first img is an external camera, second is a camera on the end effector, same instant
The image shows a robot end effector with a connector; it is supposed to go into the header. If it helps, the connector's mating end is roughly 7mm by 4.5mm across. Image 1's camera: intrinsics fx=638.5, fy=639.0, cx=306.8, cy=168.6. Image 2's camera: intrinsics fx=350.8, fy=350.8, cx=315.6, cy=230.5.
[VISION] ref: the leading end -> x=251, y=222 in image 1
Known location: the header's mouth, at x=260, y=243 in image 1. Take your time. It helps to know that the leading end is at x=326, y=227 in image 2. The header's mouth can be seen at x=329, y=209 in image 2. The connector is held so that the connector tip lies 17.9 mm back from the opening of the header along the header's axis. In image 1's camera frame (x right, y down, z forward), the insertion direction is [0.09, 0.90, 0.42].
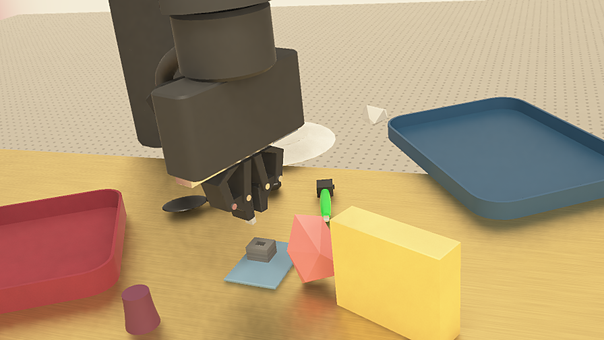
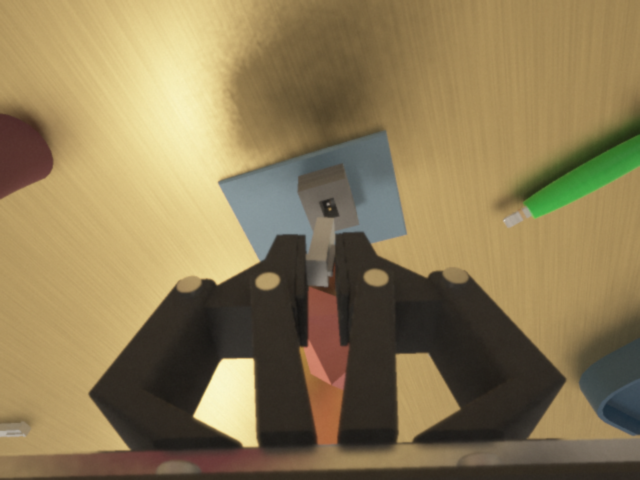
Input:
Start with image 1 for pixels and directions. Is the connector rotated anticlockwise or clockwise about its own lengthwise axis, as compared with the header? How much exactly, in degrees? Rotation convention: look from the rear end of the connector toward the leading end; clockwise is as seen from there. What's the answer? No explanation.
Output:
14° clockwise
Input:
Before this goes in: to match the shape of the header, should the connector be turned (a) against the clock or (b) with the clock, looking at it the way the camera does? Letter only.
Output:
a
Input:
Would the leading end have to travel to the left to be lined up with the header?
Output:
no
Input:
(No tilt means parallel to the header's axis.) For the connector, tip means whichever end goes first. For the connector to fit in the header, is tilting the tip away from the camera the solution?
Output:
No
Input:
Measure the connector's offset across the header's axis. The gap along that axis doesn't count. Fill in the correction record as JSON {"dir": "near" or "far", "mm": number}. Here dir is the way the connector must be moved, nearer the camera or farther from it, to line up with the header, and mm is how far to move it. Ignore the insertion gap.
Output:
{"dir": "near", "mm": 2.8}
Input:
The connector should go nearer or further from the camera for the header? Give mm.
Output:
Nearer, 2.8 mm.
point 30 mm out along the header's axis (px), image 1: x=255, y=209
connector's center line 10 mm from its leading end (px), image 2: x=321, y=251
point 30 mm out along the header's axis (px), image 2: x=334, y=271
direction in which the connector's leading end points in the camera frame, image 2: [0.15, -0.62, 0.77]
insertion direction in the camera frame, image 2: [-0.01, -0.58, 0.81]
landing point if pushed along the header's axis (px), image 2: x=324, y=195
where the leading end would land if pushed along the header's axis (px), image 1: x=254, y=242
